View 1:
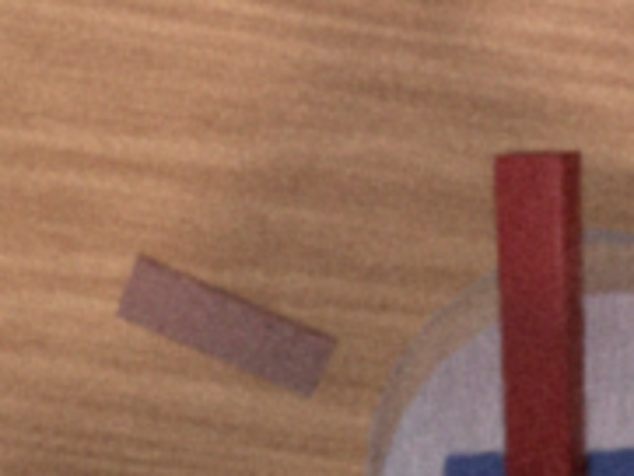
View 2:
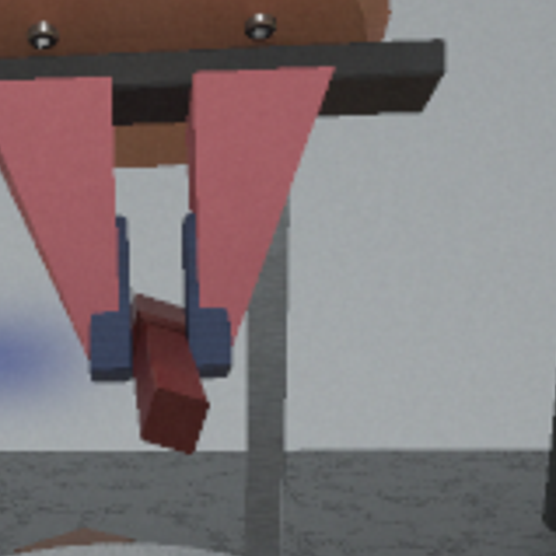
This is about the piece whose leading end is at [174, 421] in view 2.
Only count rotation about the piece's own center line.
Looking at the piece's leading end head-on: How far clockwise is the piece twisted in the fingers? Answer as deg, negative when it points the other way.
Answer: 19

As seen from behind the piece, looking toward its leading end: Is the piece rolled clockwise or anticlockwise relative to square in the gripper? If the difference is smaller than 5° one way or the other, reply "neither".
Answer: Anticlockwise

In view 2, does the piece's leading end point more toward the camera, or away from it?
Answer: Toward

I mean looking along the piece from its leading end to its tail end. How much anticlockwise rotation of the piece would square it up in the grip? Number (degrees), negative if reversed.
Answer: 19
